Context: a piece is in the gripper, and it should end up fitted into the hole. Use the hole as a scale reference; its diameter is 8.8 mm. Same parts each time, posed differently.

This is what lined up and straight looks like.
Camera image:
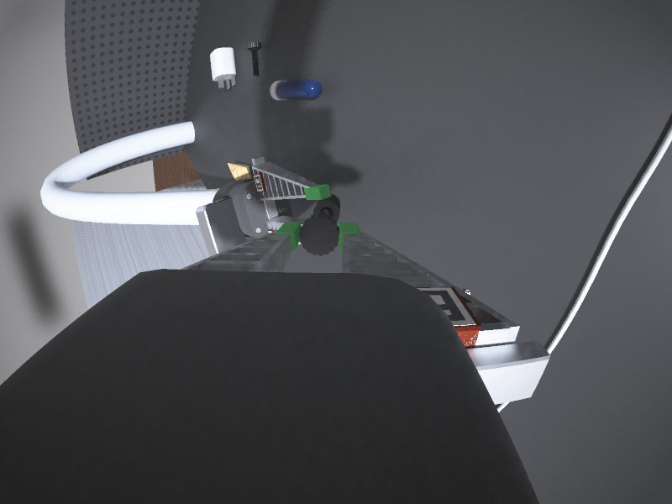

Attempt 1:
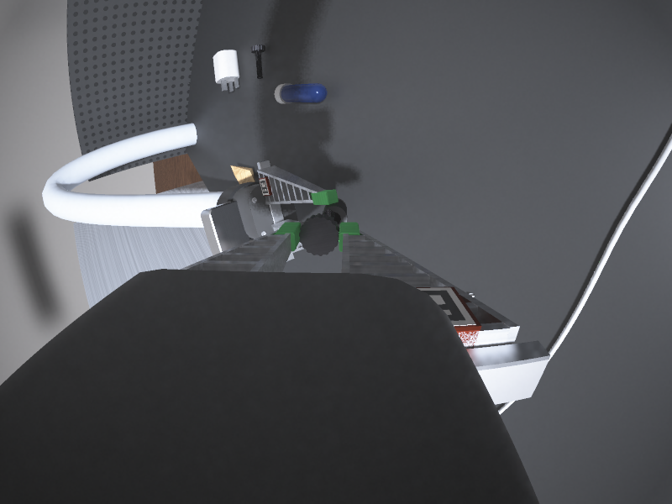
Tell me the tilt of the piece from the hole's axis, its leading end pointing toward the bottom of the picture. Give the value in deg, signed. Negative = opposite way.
0

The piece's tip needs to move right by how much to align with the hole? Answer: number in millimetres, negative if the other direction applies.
+3

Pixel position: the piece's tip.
(328, 215)

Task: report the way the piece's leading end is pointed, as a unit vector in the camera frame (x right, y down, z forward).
[0.08, -0.33, 0.94]

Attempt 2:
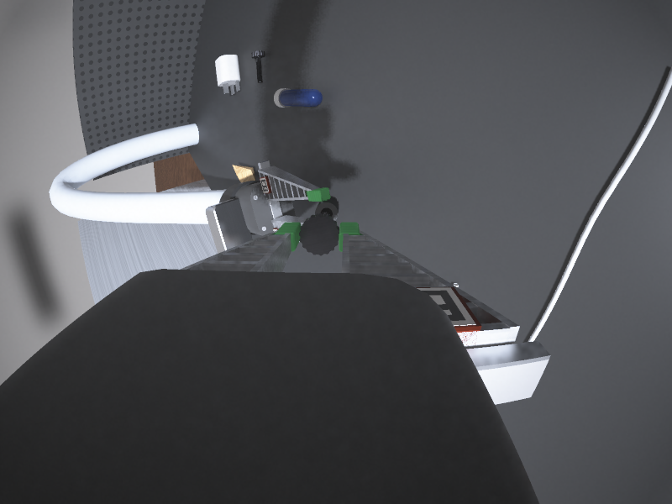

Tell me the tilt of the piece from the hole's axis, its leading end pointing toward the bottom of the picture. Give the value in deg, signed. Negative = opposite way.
+3

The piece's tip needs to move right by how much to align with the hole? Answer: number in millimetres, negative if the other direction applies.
-1

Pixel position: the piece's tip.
(325, 218)

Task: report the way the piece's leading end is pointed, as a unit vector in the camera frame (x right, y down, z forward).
[0.02, -0.29, 0.96]

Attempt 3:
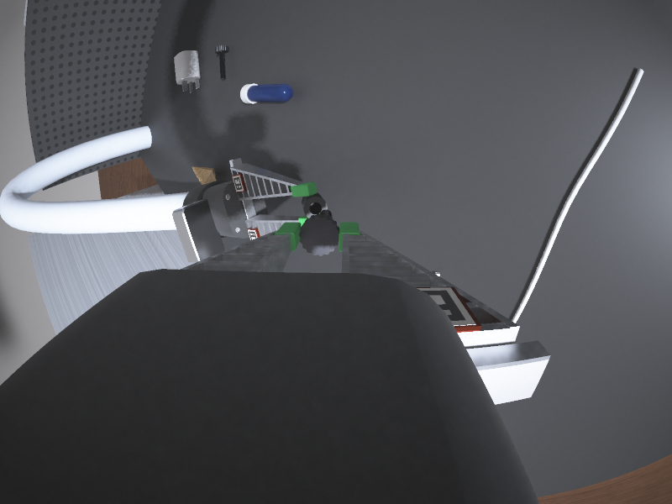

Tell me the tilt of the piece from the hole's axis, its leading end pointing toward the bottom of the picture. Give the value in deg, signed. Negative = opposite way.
0

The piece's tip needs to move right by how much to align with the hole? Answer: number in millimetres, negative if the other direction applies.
-4

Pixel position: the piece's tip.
(325, 215)

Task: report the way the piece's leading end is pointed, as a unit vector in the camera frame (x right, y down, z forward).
[0.03, -0.33, 0.94]

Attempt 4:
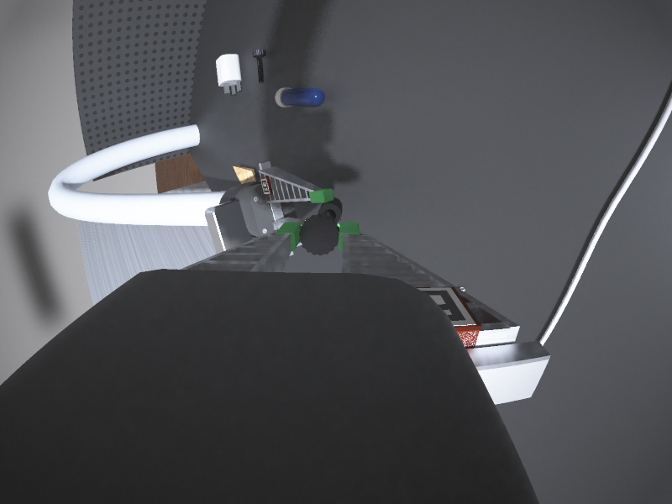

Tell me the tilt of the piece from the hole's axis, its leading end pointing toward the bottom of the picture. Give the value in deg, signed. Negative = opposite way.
+1

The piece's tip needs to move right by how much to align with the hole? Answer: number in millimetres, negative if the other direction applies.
0

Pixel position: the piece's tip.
(327, 217)

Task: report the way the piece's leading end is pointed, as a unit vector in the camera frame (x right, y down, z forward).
[0.06, -0.30, 0.95]

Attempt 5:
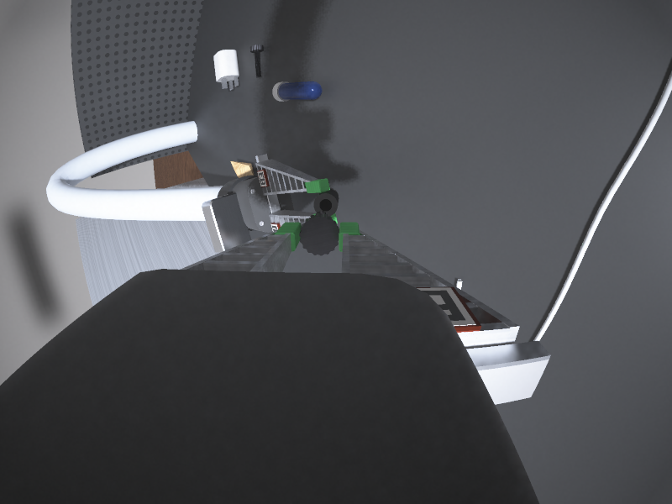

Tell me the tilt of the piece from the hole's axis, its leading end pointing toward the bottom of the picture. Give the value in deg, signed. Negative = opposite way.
+1

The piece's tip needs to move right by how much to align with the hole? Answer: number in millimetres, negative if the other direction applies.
+1

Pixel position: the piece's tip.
(321, 216)

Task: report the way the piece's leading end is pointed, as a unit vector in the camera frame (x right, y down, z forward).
[-0.03, -0.31, 0.95]

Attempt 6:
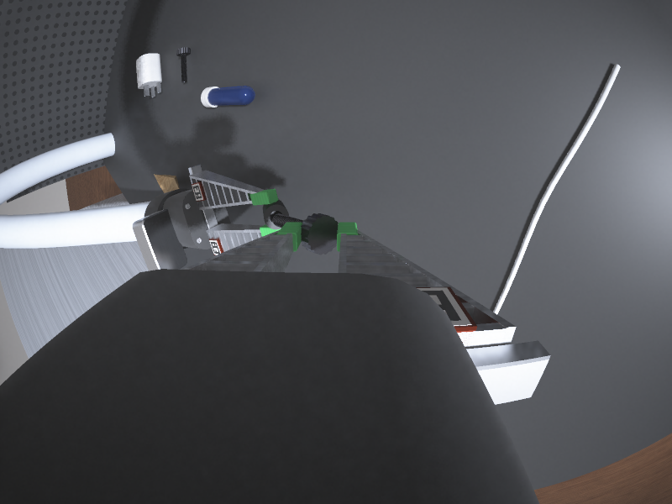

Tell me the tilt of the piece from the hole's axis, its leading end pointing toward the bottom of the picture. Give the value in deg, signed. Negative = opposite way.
+1

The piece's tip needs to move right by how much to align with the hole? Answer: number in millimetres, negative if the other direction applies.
0

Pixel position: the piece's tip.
(278, 219)

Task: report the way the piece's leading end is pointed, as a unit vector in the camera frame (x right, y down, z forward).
[-0.62, -0.24, 0.74]

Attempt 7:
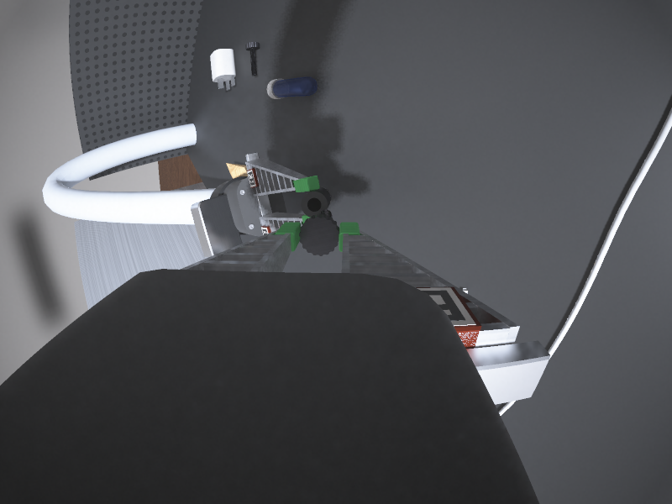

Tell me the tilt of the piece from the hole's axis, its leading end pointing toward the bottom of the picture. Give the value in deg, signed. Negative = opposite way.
-1

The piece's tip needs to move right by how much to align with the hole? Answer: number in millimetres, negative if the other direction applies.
-7

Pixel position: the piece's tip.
(325, 215)

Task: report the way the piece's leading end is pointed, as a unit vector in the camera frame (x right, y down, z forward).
[0.03, -0.33, 0.94]
